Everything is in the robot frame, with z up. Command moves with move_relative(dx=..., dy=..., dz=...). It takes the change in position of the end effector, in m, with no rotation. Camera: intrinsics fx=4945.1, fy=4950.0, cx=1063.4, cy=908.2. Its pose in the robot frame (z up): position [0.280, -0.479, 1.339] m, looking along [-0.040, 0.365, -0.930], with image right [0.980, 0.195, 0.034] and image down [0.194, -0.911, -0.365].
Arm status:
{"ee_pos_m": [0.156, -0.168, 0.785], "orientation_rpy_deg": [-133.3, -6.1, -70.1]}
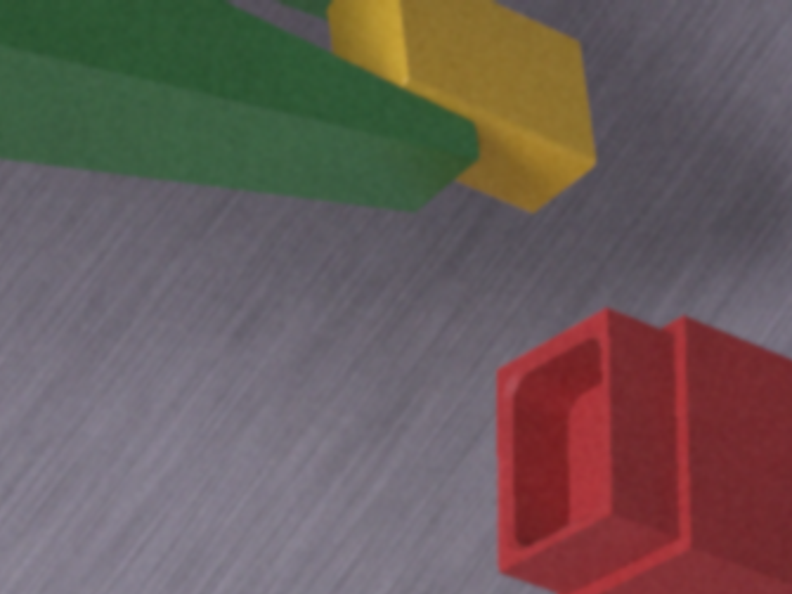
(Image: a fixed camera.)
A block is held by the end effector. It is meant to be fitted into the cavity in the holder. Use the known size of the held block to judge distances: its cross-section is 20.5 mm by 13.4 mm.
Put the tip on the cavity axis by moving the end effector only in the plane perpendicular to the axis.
move_relative(dx=0.005, dy=-0.041, dz=-0.006)
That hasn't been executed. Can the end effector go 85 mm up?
move_relative(dx=0.000, dy=0.000, dz=0.085)
